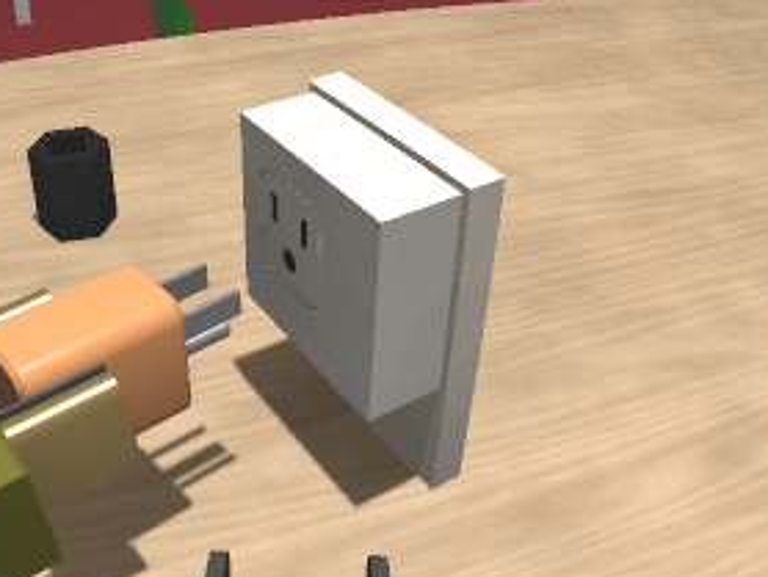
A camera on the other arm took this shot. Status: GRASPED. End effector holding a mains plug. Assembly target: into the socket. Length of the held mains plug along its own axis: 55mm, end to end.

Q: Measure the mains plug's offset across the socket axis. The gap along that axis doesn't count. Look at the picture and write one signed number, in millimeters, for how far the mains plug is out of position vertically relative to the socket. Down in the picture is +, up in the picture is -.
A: +9 mm

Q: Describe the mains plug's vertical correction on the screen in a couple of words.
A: Move it up

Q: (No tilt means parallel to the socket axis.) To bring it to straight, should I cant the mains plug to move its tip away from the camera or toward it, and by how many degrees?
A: Tip toward the camera, 6°

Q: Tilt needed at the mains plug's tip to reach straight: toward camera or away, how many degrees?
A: Toward, 6°

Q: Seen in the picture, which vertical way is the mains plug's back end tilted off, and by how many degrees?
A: Down, 5°

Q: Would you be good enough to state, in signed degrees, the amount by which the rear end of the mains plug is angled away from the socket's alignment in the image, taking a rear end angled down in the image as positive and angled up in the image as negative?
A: +5°

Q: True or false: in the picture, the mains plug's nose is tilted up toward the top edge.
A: True

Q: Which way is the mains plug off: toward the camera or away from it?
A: Away from the camera, 8 mm.

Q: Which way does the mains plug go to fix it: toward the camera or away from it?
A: Toward the camera, 8 mm.
